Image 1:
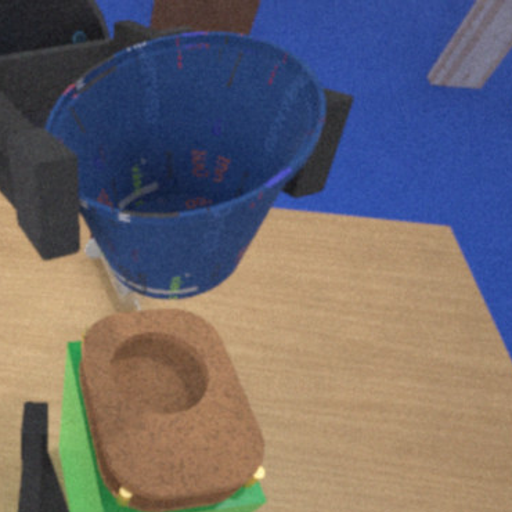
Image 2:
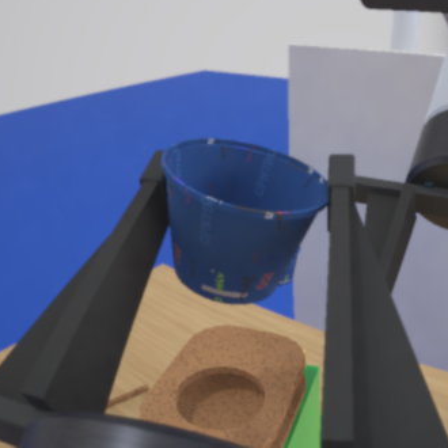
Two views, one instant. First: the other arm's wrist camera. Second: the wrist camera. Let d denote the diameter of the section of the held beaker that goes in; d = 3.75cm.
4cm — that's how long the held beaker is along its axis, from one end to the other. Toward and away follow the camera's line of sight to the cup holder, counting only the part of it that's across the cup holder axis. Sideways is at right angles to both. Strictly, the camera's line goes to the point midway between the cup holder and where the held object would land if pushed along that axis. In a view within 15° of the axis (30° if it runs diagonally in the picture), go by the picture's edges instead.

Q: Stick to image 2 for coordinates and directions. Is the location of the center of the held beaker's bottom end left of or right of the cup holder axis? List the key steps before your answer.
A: Lower end at [225, 271], cup holder at [219, 396]
Gap along the axis ≈ 68.5 mm
Pushed straight in, it lands at [242, 402]
Its miss has a component of 22.0 px right
Scale that way ≈ 2.3 px/mm
Offset = 22.0 / 2.3 = 9.6 mm
Answer: Right
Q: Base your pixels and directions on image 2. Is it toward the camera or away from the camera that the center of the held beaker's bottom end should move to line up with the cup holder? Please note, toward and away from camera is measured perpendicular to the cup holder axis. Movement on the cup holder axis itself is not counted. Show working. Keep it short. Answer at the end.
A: Image 2: lower end at [225, 271], cup holder at [219, 396]
Image 1: lower end at [173, 244], cup holder at [159, 370]
Let g be the gap along the axis, d the offset away from image 2's camera, and s the offset to the right in image 2
s ≈ 9.6 mm
In image 2 it looks 43.5 mm out along the axis: 0.69 g + 0.72 d - 0.02 s = 43.5
In image 1 it looks 34.7 mm out along the axis: 0.58 g - 0.38 d - 0.72 s = 34.7
Solving: g = 68.5 mm, d = -5.0 mm
Answer: Away
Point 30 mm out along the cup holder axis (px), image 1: [177, 325]
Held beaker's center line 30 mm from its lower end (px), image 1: [173, 155]
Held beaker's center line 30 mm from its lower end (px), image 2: [241, 198]
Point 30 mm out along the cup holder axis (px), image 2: [210, 346]
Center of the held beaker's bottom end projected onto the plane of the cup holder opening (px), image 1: [132, 373]
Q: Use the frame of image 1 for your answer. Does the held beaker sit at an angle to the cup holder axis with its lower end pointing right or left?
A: Right
